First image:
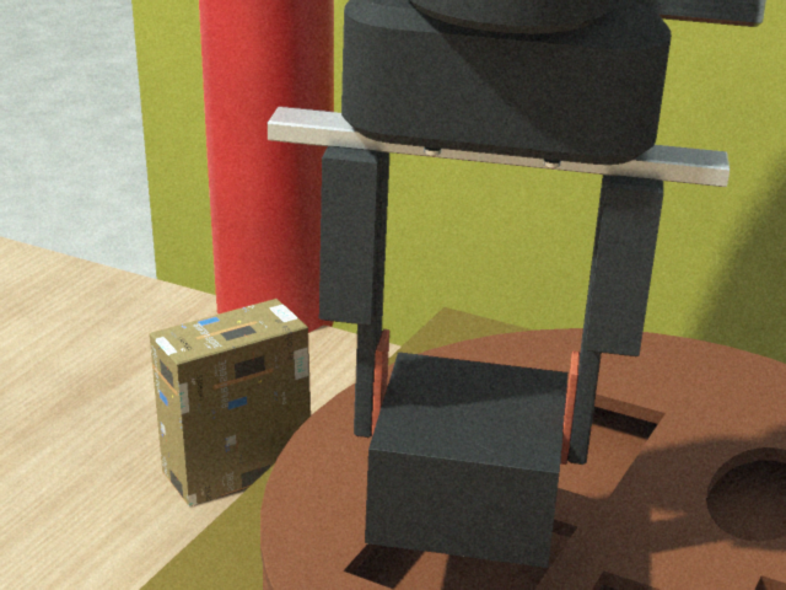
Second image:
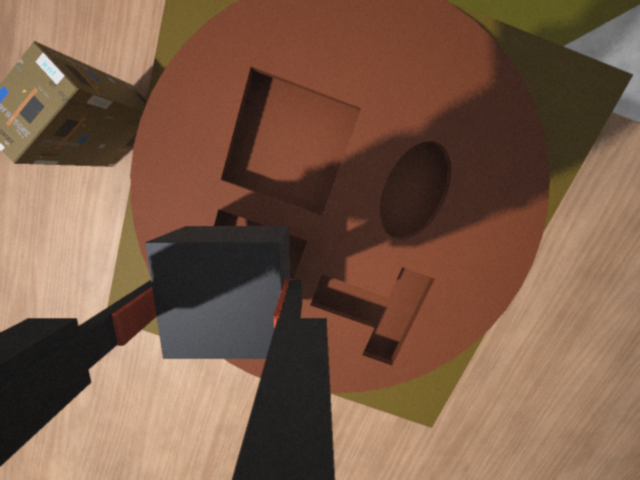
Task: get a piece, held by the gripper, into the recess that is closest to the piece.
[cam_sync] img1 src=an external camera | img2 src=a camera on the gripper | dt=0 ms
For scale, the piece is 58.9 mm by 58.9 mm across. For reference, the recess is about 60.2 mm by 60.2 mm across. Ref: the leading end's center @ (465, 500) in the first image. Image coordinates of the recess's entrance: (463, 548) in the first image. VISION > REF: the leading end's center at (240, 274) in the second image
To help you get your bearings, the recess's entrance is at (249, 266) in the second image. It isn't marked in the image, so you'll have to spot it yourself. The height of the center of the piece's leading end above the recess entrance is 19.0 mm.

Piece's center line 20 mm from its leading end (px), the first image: (469, 451)
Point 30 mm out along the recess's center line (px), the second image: (234, 284)
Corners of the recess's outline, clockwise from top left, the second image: (218, 209), (307, 240), (278, 319), (195, 291)
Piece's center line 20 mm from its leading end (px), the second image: (229, 288)
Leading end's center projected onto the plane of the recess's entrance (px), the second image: (250, 264)
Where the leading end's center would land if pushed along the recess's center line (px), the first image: (464, 545)
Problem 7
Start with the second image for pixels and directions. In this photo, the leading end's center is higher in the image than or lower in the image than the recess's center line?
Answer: Higher
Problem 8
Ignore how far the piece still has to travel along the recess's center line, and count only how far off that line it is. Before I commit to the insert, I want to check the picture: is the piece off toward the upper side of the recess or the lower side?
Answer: It's off toward the upper side in the picture.
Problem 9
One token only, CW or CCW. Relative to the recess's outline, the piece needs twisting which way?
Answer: CW
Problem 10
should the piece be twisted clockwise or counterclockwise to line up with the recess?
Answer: clockwise
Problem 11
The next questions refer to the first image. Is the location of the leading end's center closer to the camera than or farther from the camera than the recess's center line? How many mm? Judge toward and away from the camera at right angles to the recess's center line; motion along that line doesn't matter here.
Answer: 2 mm farther
